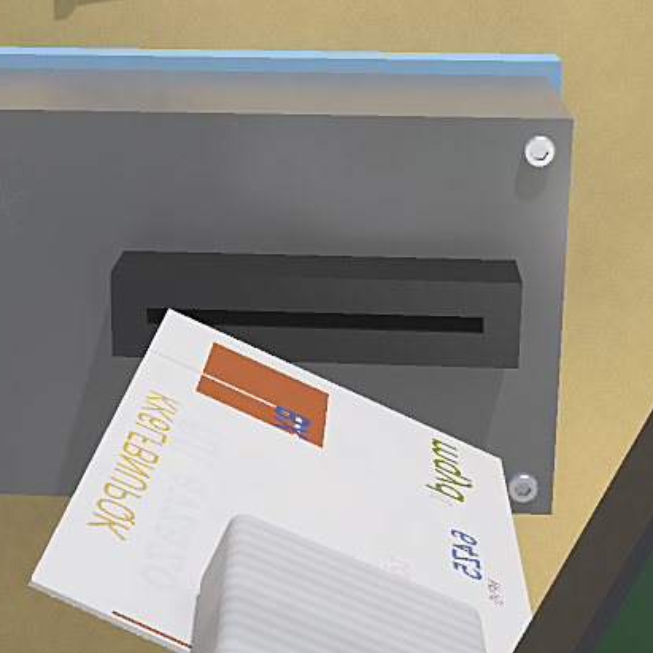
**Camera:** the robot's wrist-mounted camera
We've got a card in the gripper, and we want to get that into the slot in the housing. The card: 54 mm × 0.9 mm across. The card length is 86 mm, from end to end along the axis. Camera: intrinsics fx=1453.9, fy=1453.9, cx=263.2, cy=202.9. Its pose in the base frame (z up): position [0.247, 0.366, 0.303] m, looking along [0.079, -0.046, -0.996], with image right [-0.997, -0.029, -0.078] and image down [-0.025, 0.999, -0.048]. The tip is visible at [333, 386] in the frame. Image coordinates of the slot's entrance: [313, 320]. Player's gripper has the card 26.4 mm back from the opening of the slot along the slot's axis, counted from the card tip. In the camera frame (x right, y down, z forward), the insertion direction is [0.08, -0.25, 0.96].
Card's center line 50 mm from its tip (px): [318, 532]
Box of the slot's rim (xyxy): [146, 307, 484, 333]
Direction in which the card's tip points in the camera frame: [0.08, -0.21, 0.97]
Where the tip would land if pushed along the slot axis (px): [339, 327]
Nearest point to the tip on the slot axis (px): [304, 378]
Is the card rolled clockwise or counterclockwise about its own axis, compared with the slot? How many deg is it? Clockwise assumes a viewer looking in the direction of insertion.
Clockwise, 24°
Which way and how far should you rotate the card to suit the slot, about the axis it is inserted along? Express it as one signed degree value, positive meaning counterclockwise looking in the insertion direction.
+24°
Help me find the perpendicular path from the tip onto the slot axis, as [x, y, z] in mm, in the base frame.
[4.3, -1.0, 0.3]
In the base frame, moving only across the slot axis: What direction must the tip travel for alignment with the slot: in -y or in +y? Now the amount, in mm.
-y, 1.0 mm
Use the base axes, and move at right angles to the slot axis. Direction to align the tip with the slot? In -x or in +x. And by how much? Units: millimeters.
+x, 4.3 mm
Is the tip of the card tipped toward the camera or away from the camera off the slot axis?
Away
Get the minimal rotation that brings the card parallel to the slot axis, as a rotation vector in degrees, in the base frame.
[-2, 0, 0]
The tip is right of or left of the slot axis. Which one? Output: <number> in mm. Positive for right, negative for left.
4.4
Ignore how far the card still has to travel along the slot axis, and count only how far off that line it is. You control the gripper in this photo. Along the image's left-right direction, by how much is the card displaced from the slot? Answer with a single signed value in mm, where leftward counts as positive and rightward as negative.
-4.4 mm
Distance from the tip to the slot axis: 4.4 mm
